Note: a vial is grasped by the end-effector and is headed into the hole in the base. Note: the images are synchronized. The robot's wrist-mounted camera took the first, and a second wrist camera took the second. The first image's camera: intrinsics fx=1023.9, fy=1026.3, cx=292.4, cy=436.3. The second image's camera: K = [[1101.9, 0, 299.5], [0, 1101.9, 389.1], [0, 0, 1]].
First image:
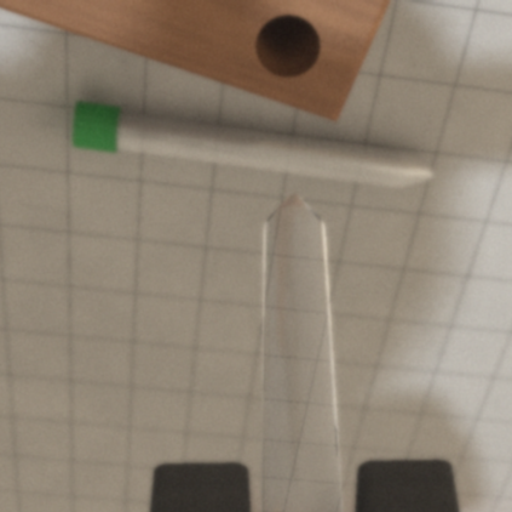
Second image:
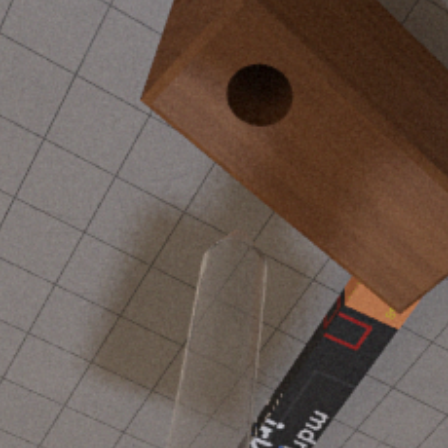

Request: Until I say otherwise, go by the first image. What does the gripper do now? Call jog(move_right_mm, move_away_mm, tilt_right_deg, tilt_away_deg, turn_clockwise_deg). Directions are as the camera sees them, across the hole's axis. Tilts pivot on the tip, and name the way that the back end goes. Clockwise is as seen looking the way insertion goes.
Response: jog(-0.1, -0.7, 0, 0, 0)
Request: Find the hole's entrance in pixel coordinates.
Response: [288, 46]
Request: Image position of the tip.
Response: [293, 200]
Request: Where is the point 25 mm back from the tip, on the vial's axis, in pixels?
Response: [296, 318]
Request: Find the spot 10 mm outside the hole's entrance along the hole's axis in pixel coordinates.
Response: [288, 75]
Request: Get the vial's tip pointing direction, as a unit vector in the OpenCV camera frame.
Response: [-0.02, -0.73, 0.69]
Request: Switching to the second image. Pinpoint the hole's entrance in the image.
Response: [259, 95]
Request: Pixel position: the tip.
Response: [239, 236]
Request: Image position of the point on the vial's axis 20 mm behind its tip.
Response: [226, 326]
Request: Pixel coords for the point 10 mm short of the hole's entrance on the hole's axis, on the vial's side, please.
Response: [255, 123]
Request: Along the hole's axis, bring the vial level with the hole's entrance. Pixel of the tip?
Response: [260, 91]
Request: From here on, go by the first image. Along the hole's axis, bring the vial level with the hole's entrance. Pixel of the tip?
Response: [289, 50]
